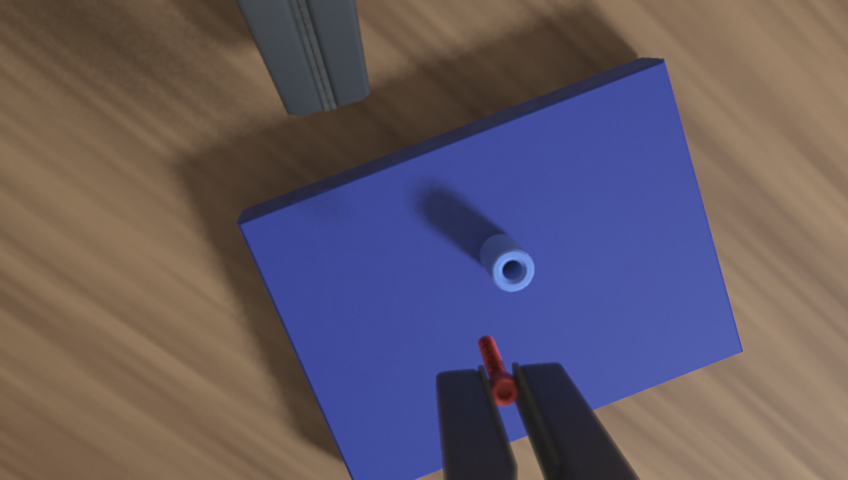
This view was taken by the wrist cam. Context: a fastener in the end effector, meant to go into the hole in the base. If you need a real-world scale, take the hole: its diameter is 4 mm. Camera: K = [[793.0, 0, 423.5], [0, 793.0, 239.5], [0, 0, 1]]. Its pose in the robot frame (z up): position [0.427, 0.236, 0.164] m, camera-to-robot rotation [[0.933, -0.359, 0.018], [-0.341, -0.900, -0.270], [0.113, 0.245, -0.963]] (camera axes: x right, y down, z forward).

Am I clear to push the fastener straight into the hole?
No. Tilt the fastener's tail end 3 degrees toward the top of the picture, pivoting on its leading end. Shift the fastener 7.1 mm right and 9.6 mm toward the top of the picture. Then guide it straight in.
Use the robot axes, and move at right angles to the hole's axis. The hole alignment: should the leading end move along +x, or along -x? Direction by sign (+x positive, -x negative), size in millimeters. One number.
10.0
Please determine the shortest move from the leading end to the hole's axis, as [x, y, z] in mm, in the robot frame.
[10.0, 6.6, 0.0]
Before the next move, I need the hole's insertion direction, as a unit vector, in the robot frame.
[0.00, 0.00, -1.00]
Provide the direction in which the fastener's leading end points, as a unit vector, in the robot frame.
[0.05, 0.04, -1.00]
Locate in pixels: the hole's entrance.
(513, 270)
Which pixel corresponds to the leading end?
(486, 342)
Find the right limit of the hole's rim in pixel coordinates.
(523, 270)
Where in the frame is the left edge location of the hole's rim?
(502, 271)
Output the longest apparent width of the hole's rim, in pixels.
21
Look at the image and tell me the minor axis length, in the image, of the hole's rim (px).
20
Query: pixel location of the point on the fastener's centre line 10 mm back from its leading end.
(495, 368)
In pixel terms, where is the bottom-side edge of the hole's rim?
(512, 281)
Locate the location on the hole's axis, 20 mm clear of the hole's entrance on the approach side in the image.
(540, 305)
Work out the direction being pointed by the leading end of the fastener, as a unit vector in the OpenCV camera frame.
[-0.08, -0.30, 0.95]
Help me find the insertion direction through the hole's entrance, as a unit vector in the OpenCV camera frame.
[-0.11, -0.25, 0.96]
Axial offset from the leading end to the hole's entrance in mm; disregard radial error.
11.3 mm
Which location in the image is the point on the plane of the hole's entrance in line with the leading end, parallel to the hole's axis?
(474, 320)
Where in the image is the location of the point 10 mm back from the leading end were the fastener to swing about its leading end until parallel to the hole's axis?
(497, 365)
